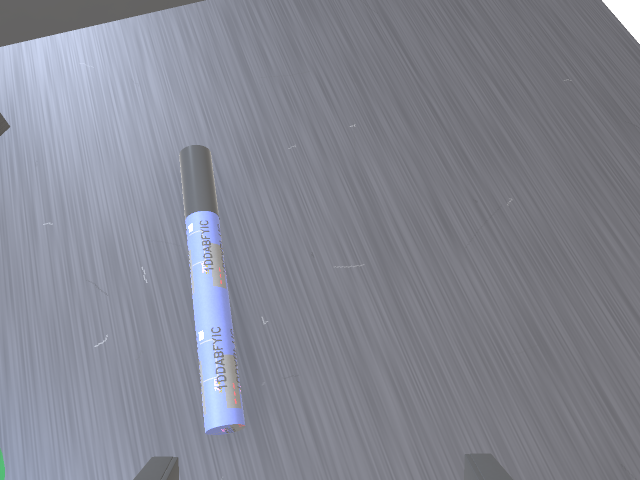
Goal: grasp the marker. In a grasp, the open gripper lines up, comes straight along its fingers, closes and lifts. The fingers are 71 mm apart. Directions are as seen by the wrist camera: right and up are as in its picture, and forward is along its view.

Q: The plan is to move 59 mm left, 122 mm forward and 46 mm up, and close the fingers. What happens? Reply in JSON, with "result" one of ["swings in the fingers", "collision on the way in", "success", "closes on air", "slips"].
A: {"result": "success"}
